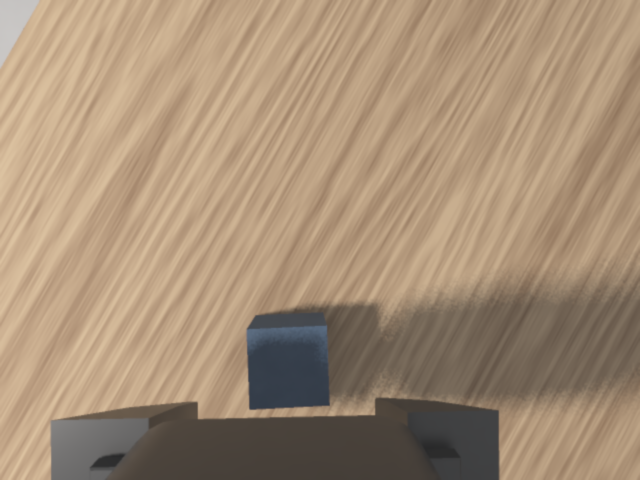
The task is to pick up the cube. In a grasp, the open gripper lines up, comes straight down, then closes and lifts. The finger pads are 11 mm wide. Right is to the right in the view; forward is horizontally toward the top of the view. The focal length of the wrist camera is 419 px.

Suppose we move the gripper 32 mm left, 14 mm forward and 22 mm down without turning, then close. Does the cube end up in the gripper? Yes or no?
No
